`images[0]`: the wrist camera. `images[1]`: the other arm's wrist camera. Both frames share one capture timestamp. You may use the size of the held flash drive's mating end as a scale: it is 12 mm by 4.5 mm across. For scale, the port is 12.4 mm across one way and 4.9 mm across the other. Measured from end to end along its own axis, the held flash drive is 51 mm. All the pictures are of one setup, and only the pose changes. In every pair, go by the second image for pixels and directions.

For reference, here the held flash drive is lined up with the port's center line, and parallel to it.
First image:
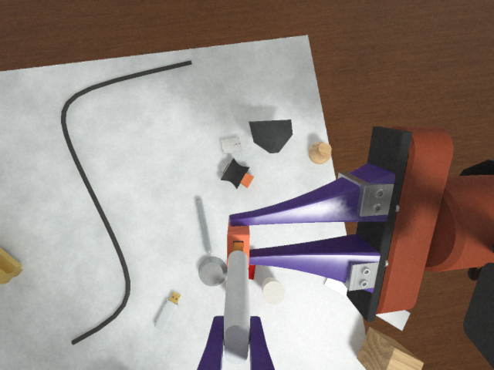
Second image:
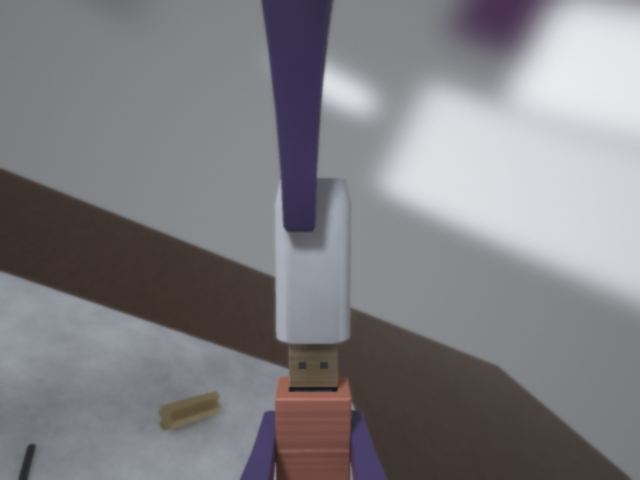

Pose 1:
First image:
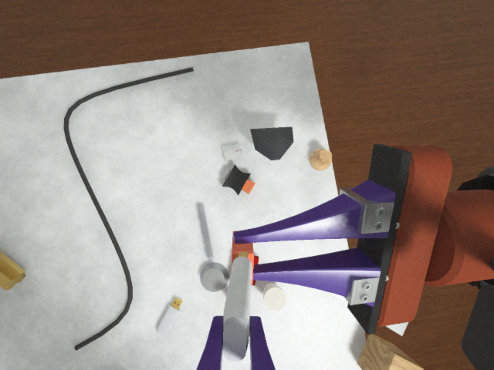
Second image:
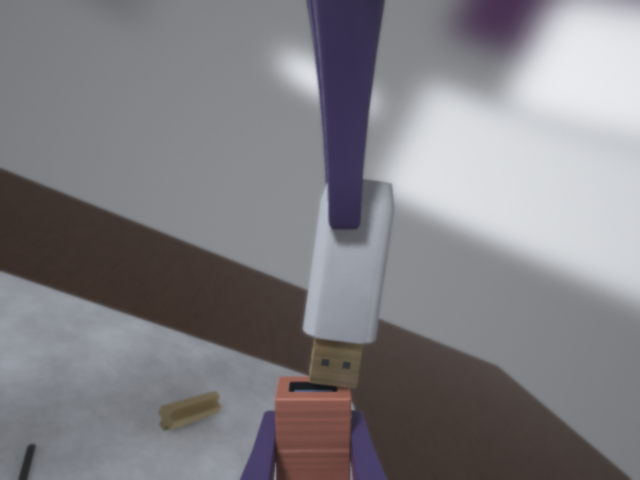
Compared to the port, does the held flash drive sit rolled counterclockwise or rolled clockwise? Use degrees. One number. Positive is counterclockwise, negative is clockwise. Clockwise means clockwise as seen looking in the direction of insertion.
0
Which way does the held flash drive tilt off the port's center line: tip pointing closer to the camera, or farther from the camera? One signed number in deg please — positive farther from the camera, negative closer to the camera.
-4
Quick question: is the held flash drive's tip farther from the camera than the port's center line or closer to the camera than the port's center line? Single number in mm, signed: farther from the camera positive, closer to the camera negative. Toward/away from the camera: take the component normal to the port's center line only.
-0.3
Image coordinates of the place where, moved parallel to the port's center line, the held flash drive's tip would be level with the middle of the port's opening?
x=332, y=387
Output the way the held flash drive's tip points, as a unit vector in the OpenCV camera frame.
[-0.14, 0.99, 0.05]

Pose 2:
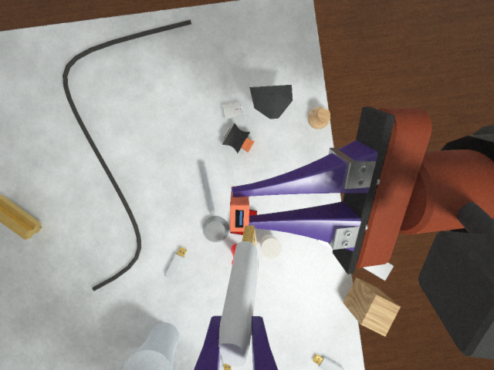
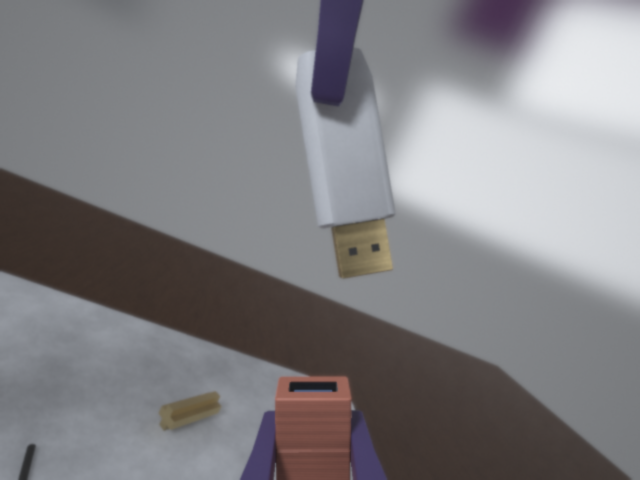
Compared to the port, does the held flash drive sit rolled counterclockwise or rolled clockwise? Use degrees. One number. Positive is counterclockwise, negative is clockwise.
8
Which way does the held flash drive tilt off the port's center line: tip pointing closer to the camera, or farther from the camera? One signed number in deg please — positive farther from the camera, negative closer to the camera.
-7
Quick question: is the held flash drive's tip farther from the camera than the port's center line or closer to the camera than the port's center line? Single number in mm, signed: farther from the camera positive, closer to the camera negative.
-4.6
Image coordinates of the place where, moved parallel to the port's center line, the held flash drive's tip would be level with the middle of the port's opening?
x=363, y=398
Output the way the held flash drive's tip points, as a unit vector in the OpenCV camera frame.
[0.16, 0.99, -0.03]
